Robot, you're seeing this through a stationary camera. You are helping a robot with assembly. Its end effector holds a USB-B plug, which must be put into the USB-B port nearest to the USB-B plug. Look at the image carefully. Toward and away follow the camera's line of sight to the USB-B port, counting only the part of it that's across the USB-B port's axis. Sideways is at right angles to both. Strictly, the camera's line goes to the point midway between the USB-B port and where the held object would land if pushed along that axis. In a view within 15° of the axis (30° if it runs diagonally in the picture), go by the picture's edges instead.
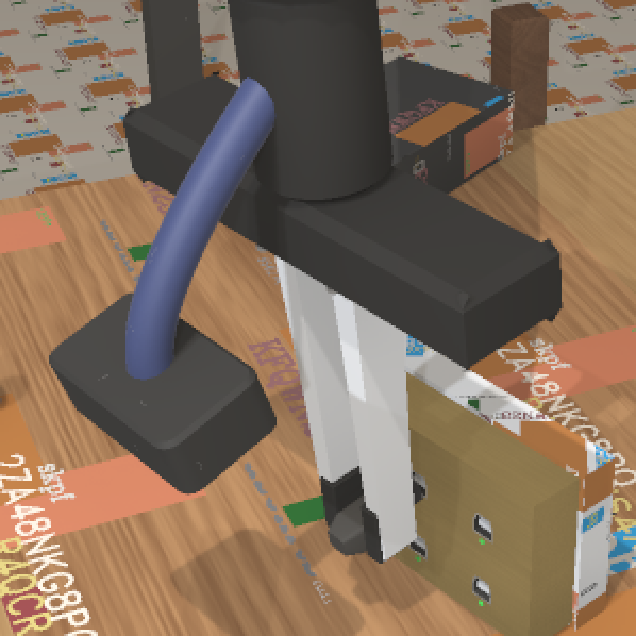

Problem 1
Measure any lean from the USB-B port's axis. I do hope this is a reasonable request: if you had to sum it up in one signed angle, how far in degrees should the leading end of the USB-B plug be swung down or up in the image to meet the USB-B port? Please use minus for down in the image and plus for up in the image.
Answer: -6°

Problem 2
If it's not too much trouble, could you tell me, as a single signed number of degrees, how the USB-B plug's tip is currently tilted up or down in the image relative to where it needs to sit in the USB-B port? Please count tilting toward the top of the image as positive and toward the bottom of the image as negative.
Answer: +6°

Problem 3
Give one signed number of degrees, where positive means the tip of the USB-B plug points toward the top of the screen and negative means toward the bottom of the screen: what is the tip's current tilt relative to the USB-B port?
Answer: 6

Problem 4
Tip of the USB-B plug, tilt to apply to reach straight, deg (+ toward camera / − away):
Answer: -9°

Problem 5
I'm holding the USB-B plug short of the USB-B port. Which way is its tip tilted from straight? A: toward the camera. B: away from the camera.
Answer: A

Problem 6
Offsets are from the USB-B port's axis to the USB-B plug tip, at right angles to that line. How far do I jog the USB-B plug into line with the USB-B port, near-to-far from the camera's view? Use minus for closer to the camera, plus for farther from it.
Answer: +3 mm
